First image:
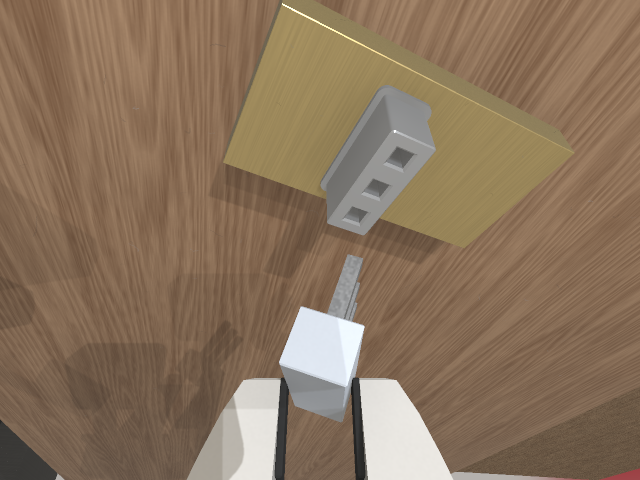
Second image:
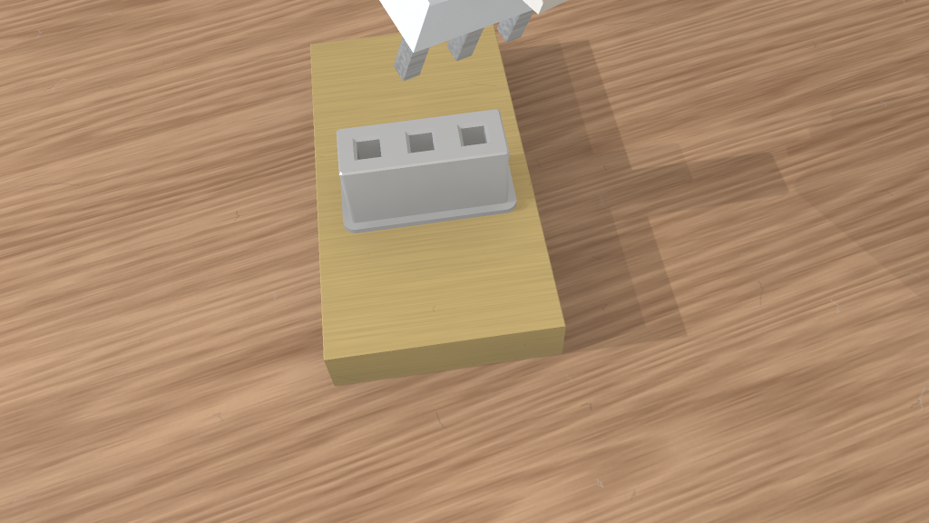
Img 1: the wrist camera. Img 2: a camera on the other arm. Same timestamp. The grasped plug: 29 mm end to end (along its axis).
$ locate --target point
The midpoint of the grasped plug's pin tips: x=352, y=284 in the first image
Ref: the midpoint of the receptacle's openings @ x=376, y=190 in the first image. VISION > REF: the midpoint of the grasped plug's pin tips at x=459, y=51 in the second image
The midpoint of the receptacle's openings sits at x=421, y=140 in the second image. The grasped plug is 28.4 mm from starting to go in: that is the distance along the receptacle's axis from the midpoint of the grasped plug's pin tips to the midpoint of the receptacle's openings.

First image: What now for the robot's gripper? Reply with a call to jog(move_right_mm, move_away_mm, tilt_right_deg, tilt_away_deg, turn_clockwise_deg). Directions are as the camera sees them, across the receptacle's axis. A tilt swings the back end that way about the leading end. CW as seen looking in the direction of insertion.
jog(8.9, -5.2, 20, -5, 26)

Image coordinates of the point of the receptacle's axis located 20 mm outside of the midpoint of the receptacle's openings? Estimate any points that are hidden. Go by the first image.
x=384, y=242

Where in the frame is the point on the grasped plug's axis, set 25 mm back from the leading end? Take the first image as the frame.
x=321, y=380

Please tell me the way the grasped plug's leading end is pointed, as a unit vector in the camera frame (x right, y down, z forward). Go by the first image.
[0.32, -0.80, 0.51]

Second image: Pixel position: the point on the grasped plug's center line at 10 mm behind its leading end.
x=473, y=17

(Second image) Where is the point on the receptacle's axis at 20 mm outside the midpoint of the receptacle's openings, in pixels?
x=413, y=73

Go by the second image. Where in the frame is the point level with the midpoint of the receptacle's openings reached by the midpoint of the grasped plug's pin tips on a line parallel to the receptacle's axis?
x=464, y=149

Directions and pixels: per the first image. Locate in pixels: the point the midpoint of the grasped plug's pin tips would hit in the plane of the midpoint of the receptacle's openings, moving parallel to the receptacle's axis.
x=347, y=206

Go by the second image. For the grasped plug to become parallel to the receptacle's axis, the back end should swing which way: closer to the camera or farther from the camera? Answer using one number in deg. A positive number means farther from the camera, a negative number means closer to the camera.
13

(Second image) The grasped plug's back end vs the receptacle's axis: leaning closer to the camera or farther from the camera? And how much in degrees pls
Closer, 13 degrees
